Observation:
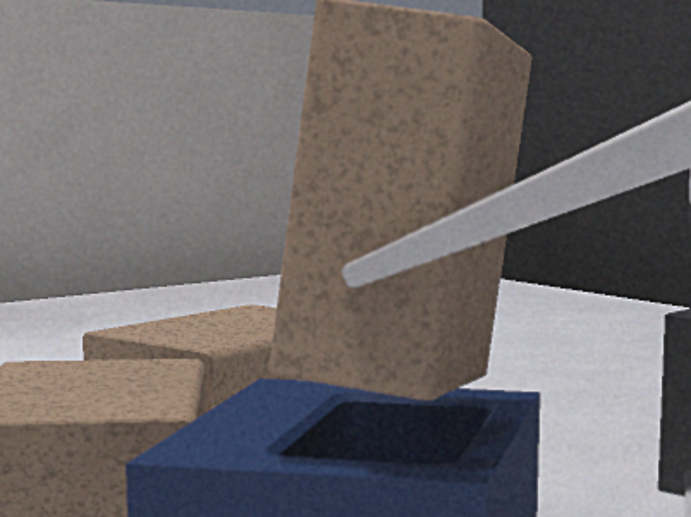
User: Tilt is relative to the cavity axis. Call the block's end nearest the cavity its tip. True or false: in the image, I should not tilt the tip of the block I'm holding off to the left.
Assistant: True

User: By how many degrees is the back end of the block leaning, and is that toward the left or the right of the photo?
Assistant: 7°, toward the right.

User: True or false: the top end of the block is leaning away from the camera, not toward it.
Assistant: True

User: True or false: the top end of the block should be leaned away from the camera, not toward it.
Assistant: False

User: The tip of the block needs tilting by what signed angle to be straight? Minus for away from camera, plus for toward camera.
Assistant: -4°

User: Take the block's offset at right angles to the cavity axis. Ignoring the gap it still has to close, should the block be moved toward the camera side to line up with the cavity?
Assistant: No

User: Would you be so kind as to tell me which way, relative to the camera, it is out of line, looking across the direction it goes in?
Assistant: Toward the camera

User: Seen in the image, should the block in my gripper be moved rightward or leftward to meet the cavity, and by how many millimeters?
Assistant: Rightward, 1 mm
